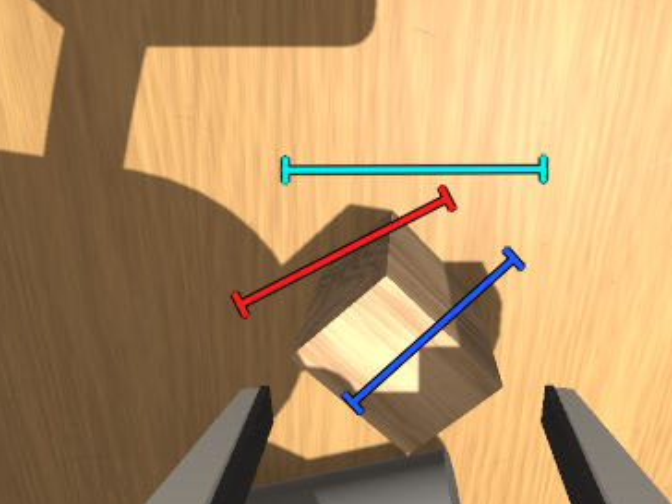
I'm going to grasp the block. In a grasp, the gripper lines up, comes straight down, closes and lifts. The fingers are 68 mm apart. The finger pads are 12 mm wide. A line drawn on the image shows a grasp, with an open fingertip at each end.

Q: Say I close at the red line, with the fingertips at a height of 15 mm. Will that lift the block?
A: No
